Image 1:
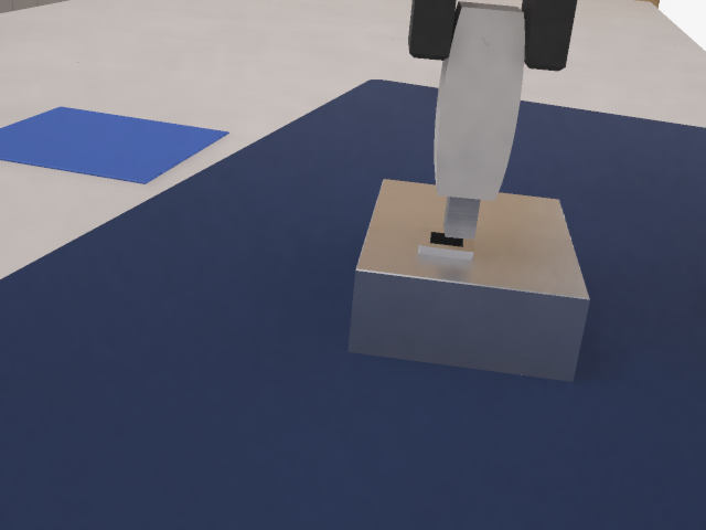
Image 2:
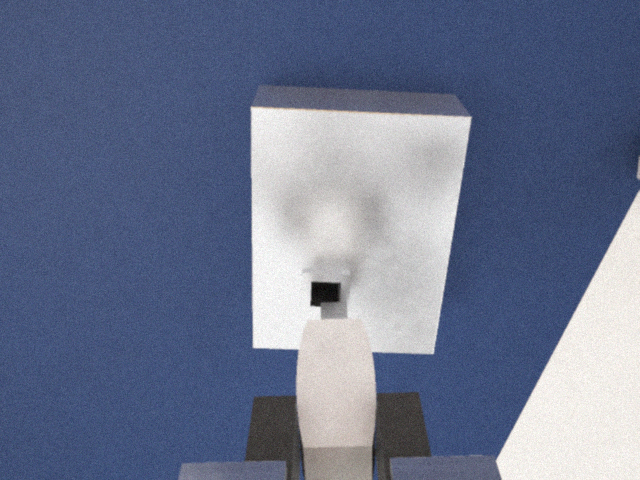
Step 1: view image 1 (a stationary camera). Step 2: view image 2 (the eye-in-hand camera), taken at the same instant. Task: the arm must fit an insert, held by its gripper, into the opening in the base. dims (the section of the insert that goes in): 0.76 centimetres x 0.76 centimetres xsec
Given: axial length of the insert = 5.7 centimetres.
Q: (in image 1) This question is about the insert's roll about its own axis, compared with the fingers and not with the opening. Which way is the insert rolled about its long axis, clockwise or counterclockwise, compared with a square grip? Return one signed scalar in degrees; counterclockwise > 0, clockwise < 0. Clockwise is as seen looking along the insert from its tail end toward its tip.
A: 0
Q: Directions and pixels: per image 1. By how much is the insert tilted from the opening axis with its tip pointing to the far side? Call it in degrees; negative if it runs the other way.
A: 0
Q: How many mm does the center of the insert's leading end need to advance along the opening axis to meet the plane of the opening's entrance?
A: 3.5 mm
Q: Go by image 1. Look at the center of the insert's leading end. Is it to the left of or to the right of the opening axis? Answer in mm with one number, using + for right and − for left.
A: +2.8
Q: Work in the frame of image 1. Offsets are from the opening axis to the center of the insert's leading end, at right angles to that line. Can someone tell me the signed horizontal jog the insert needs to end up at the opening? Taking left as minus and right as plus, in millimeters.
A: -2.8 mm
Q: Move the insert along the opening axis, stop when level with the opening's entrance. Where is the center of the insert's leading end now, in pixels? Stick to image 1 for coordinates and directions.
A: (456, 245)
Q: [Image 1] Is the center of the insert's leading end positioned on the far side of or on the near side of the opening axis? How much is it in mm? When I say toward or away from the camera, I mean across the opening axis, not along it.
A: Near side, 3.8 mm
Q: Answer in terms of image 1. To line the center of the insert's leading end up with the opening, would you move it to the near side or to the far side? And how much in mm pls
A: Far side, 3.8 mm
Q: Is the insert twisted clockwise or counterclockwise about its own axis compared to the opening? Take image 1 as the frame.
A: Counterclockwise
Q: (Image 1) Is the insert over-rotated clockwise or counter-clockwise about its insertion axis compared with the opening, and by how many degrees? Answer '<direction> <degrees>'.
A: counter-clockwise 4
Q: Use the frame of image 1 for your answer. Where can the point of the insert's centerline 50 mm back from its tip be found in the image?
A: (486, 35)
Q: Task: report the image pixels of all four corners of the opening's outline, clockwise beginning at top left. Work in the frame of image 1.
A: (431, 231), (463, 235), (462, 246), (430, 243)
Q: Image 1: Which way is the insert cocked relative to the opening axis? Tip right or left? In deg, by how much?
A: 0°
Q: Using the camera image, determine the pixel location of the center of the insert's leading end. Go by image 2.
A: (333, 312)
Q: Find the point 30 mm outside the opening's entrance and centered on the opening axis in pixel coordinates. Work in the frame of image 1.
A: (462, 128)
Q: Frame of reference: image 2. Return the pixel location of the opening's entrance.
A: (325, 294)
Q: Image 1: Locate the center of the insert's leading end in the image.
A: (458, 233)
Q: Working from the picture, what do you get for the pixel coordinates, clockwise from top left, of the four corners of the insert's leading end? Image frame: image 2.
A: (320, 302), (346, 301), (347, 323), (321, 323)
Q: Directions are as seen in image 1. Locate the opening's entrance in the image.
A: (446, 239)
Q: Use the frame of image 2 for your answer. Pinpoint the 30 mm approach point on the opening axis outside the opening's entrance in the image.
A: (325, 360)
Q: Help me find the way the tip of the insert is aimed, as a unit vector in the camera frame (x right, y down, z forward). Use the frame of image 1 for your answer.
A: [-0.08, 0.92, 0.39]
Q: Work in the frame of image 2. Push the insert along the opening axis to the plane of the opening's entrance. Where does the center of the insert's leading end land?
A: (333, 306)
